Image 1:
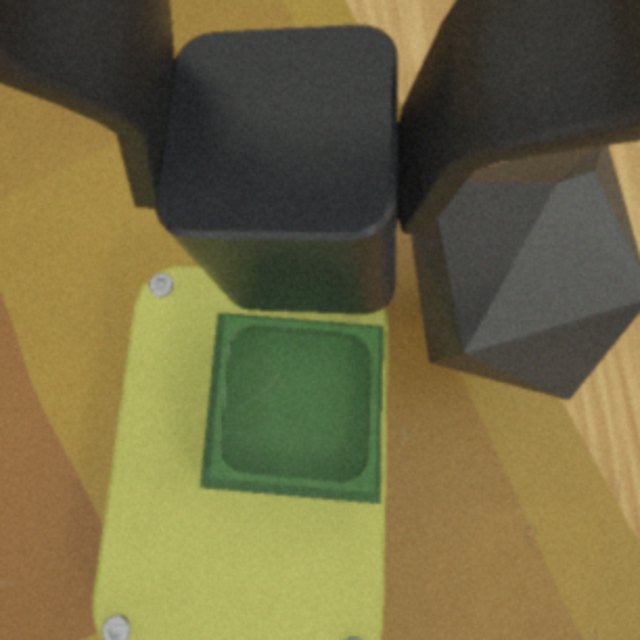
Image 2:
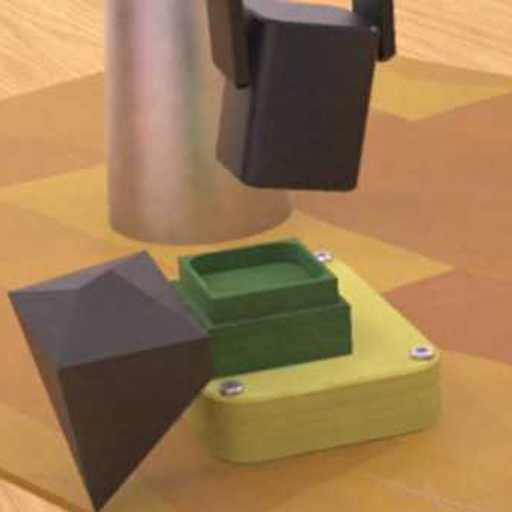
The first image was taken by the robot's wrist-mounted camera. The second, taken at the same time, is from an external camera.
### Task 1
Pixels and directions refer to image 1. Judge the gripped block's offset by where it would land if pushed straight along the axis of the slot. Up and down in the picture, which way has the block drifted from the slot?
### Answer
Up

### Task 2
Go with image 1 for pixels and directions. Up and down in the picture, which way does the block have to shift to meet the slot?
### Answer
Down

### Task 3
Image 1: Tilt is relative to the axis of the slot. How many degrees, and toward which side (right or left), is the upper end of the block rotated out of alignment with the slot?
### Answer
11.2° to the left

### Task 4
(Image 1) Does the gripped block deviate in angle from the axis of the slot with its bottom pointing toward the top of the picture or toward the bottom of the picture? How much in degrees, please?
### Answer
down, 0.6°

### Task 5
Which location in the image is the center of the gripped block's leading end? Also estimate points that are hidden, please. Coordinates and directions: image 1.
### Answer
[311, 232]

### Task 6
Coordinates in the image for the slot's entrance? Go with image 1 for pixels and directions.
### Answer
[297, 400]

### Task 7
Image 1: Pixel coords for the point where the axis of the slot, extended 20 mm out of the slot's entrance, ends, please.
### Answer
[305, 387]

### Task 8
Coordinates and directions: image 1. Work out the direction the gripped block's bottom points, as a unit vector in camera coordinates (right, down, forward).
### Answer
[0.20, 0.33, 0.92]

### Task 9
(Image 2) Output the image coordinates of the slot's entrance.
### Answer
[255, 267]

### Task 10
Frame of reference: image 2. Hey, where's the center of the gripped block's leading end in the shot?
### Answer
[284, 174]

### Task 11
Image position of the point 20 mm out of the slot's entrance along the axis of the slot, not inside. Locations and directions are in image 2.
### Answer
[250, 182]

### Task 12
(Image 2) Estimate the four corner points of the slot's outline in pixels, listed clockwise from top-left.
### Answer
[183, 257], [292, 239], [331, 276], [215, 296]

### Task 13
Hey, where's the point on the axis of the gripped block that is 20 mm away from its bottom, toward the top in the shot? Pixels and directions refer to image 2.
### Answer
[297, 79]

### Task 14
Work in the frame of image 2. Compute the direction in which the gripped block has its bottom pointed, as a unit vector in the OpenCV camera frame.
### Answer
[-0.13, 0.93, 0.34]

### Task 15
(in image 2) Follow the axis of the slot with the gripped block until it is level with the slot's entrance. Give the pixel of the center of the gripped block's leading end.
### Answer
[291, 299]

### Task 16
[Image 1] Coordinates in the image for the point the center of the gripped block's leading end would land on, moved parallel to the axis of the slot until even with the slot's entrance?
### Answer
[299, 281]
